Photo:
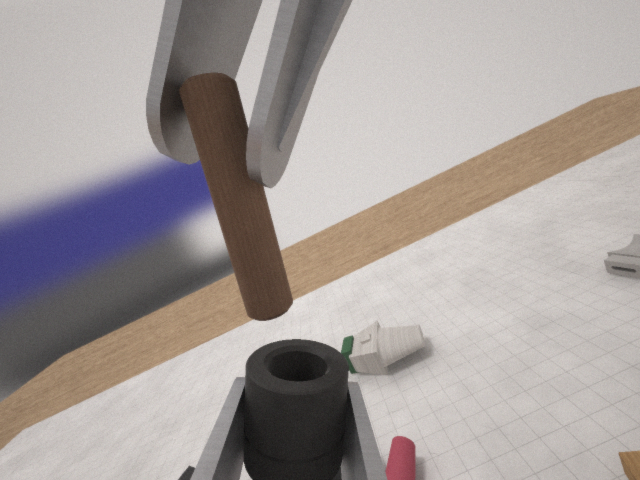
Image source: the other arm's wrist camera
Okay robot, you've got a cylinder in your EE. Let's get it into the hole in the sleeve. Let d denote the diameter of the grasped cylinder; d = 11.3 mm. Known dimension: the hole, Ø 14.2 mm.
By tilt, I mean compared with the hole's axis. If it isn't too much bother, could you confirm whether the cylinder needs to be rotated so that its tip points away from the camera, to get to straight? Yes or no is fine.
No
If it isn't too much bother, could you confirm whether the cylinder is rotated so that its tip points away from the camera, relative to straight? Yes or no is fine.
Yes
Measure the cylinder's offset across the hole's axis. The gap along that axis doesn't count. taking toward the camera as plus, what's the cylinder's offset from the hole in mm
-2.6 mm
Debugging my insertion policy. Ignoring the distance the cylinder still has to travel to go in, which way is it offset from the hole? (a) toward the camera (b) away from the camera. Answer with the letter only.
b
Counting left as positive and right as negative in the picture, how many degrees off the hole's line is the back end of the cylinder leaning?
16°
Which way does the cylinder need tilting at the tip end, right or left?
Left
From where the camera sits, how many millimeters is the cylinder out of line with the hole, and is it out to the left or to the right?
6.8 mm, to the left
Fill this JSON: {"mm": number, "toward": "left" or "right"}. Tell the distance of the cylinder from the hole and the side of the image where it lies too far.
{"mm": 6.8, "toward": "left"}
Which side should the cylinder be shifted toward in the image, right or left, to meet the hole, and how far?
Right, 6.8 mm
